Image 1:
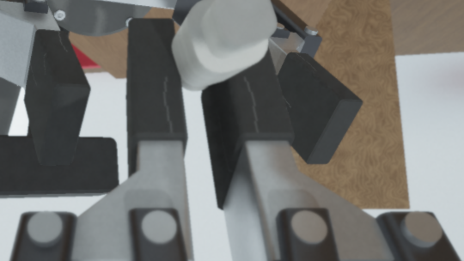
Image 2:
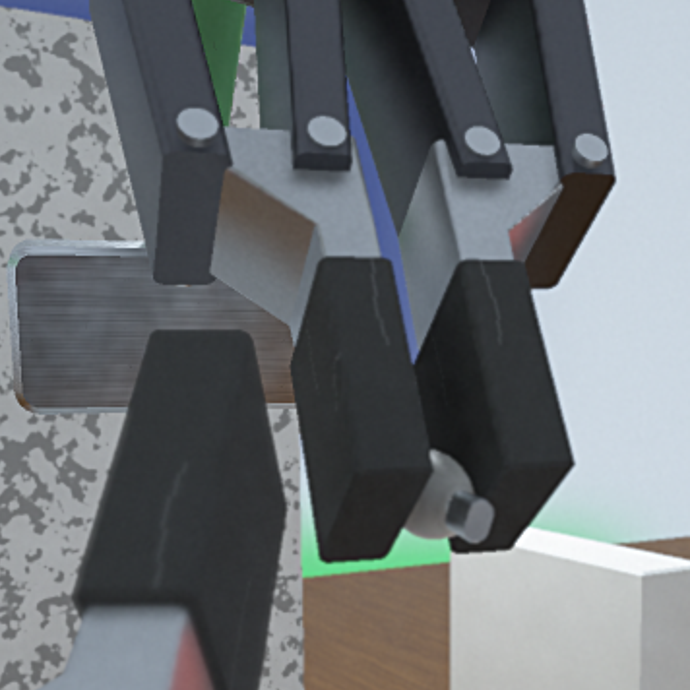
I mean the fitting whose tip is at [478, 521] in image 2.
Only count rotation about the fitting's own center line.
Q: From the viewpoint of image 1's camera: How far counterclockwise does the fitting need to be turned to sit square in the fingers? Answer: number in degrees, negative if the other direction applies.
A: -17

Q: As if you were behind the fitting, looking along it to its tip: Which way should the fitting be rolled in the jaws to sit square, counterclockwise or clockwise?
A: clockwise

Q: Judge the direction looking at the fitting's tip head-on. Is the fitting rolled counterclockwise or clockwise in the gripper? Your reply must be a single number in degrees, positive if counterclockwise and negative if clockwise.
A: -17
